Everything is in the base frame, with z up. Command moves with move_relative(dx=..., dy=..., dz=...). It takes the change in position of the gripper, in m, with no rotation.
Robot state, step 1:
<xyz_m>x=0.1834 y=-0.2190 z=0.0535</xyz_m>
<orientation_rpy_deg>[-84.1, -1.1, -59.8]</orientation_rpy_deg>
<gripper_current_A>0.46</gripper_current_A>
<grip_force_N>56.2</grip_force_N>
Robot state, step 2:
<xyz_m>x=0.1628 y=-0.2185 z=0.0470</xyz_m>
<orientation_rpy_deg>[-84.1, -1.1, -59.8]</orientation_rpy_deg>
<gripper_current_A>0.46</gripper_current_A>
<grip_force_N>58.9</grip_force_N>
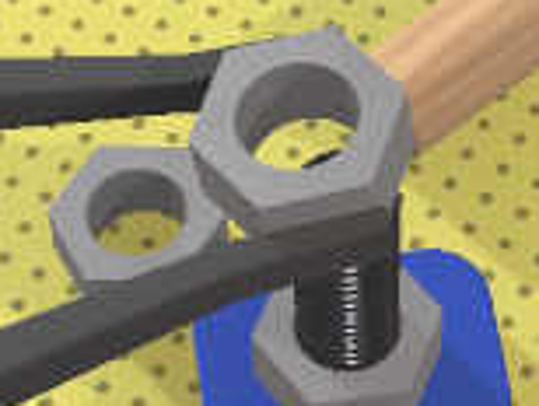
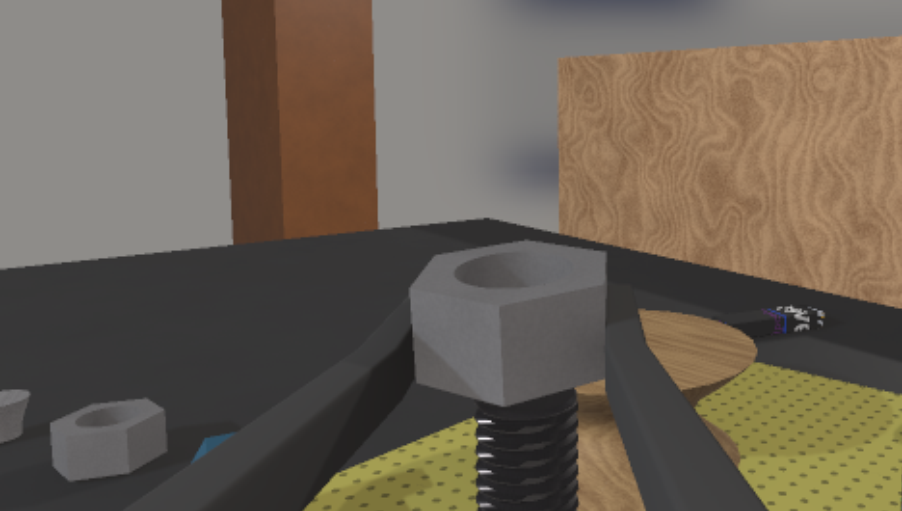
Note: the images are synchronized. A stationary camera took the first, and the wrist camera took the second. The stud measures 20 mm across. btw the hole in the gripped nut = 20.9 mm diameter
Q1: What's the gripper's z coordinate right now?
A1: 0.0470

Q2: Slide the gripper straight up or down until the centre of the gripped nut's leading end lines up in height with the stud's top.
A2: move_relative(dx=0.0000, dy=0.0000, dz=-0.0086)

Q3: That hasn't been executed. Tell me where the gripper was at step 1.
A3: x=0.1834 y=-0.2190 z=0.0535

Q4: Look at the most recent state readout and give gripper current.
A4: 0.46 A
